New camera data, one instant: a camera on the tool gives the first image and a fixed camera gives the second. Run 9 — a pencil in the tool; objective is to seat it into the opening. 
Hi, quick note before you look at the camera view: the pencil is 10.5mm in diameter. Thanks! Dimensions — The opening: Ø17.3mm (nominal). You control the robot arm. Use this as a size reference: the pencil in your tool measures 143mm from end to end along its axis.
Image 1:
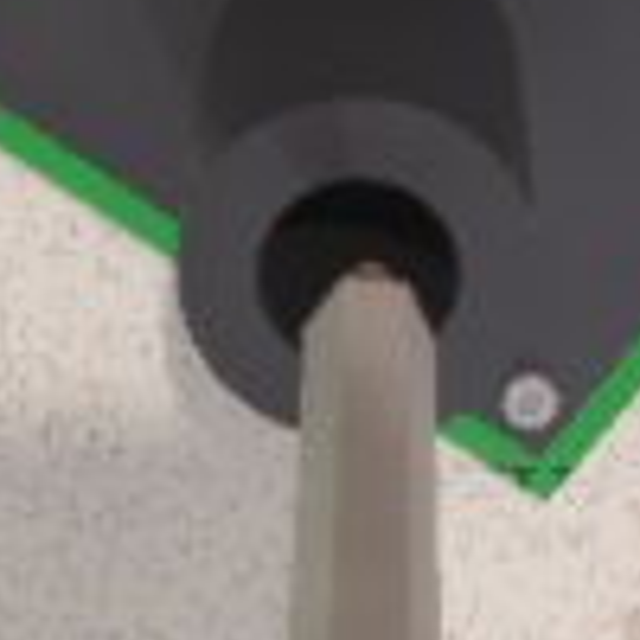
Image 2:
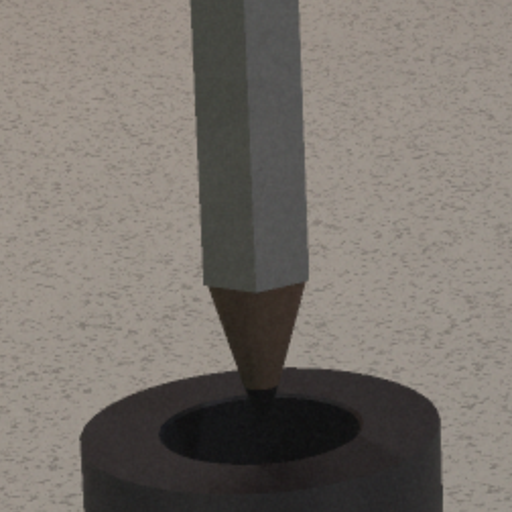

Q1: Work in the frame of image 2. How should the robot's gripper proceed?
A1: It's lined up and straight, so push it straight in.
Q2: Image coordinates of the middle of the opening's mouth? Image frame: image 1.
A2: [358, 276]
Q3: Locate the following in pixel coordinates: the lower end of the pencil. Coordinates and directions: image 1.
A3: [370, 263]
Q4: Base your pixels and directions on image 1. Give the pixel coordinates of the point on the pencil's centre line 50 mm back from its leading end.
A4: [366, 554]
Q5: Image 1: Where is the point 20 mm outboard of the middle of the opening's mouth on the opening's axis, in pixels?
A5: [357, 379]
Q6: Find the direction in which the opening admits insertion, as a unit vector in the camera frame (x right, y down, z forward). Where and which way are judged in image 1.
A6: [0.00, -0.59, 0.81]
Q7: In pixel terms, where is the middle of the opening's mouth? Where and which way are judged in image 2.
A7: [261, 427]
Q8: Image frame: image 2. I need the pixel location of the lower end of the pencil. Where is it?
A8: [262, 419]
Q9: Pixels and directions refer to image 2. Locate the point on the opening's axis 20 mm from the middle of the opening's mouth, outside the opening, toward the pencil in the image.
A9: [251, 211]
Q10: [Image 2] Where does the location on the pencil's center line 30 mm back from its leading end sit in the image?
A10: [249, 95]
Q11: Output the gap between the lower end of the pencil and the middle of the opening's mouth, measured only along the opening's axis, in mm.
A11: 0 mm
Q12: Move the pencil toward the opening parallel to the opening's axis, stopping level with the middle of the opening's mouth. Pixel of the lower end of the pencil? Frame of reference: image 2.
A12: [262, 421]
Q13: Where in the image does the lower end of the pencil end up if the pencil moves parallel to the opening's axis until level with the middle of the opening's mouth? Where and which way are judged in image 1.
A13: [370, 263]
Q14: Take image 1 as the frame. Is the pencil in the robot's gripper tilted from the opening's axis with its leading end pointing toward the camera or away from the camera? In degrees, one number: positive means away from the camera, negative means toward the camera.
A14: 0
